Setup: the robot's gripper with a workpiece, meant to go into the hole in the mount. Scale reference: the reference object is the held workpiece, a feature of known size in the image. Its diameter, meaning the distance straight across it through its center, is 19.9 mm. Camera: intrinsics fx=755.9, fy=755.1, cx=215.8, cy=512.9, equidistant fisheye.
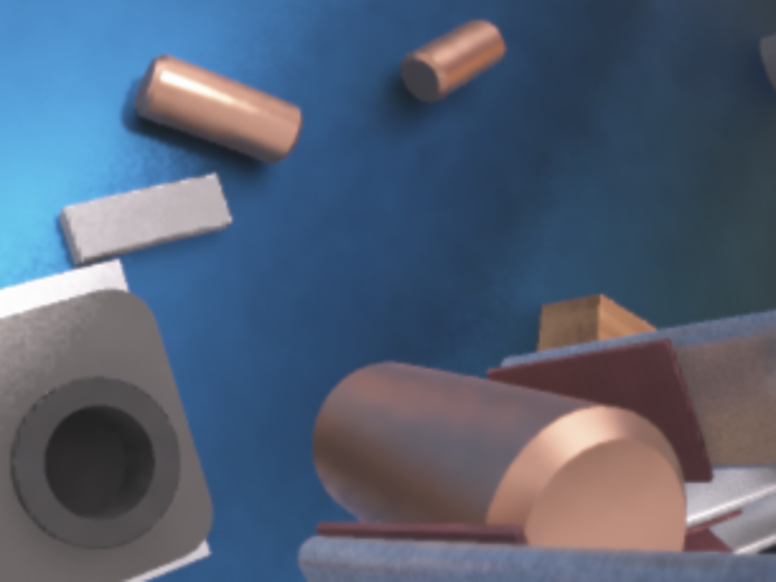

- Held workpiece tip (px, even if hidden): (382, 439)
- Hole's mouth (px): (100, 462)
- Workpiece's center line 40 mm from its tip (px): (560, 522)
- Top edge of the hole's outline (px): (98, 405)
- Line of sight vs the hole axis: 16 degrees
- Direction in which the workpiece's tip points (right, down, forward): [-0.16, -0.25, 0.95]
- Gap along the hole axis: 60.7 mm
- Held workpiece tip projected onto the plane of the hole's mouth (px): (196, 448)
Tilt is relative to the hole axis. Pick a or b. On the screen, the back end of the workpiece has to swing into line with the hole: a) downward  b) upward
b
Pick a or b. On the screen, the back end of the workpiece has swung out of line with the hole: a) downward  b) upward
a
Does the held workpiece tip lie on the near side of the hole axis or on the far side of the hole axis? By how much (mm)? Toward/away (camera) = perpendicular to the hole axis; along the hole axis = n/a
Far side, 19.8 mm
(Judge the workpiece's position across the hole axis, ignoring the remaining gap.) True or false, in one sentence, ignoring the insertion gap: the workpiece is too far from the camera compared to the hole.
True, it is too far from the camera.
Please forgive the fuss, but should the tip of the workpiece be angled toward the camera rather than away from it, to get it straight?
Yes
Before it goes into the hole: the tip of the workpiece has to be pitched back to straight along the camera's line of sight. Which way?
Toward the lens
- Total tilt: 19 degrees
